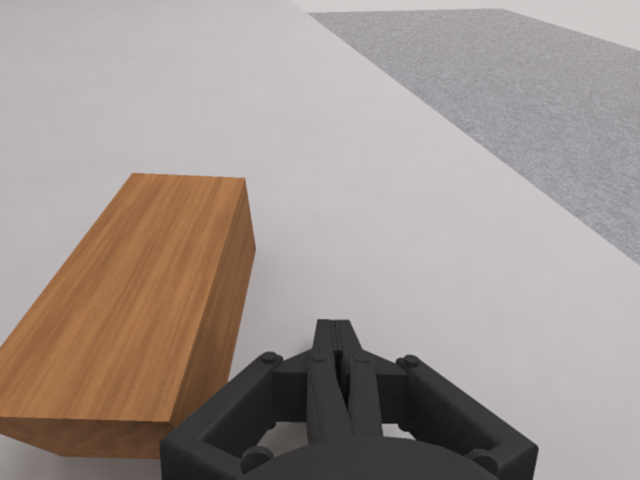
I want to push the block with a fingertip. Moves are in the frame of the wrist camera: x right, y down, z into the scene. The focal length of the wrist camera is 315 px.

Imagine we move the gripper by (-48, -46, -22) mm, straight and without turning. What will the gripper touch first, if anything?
The block
